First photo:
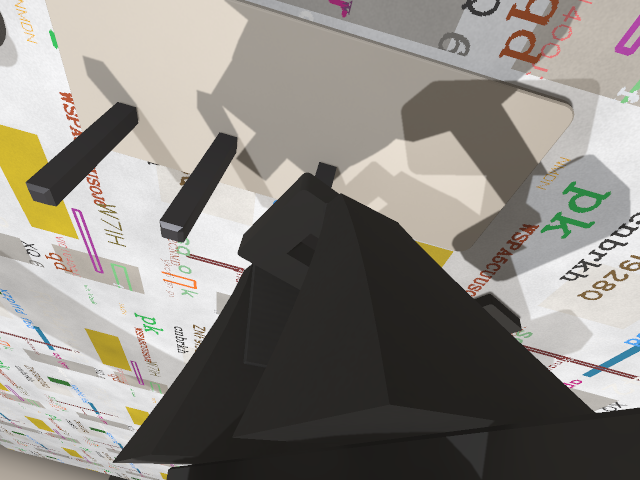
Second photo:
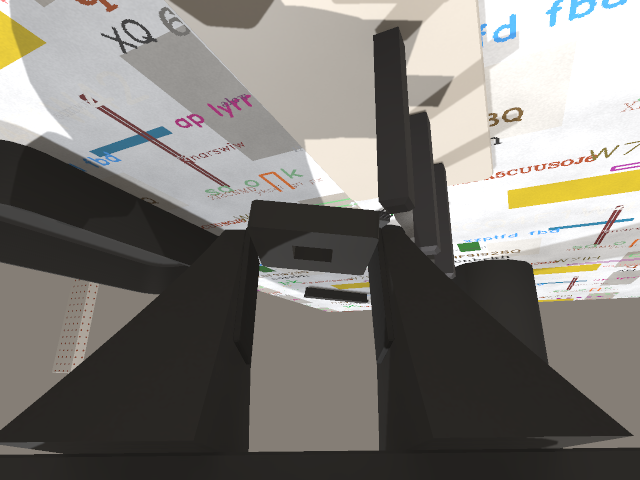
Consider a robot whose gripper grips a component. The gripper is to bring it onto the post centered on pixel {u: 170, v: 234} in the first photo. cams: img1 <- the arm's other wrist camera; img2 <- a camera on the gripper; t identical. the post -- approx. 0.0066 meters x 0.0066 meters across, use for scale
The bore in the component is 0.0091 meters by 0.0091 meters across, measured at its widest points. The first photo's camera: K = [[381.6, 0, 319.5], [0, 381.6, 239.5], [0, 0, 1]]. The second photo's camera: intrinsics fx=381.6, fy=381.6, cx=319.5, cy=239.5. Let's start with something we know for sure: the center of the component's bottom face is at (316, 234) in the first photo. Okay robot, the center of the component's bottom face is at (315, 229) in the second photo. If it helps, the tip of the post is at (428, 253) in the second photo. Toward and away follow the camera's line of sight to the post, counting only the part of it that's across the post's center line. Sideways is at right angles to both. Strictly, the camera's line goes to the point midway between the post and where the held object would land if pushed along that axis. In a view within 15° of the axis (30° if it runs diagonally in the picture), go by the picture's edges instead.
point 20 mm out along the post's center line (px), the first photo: (133, 292)
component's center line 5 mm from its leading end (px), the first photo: (314, 249)
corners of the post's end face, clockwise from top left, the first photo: (161, 227), (177, 231), (178, 241), (163, 237)
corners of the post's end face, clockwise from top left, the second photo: (419, 252), (434, 250), (436, 254), (422, 255)
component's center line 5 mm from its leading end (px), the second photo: (313, 249)
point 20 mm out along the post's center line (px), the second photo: (433, 319)
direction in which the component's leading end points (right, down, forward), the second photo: [0.09, -0.93, 0.37]
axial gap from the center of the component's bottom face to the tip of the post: 3 mm
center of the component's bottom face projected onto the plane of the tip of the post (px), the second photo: (315, 219)
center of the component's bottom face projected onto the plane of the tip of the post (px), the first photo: (318, 227)

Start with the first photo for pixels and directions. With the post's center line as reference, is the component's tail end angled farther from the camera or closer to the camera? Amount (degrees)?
closer, 3 deg

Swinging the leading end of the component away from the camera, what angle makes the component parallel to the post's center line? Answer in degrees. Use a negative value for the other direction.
-3

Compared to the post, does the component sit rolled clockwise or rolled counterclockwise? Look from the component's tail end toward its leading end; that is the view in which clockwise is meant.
clockwise

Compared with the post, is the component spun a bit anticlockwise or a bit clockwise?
clockwise

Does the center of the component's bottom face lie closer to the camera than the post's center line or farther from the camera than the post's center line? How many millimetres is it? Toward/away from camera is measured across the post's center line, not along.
closer, 27 mm

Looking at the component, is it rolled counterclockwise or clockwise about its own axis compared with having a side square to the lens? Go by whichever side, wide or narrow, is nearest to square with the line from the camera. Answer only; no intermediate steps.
clockwise

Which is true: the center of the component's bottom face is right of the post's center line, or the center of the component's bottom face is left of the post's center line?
right

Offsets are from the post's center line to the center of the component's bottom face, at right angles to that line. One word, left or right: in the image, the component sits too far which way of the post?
right

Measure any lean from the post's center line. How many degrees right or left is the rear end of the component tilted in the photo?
4° right.

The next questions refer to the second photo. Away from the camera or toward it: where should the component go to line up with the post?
Away from it
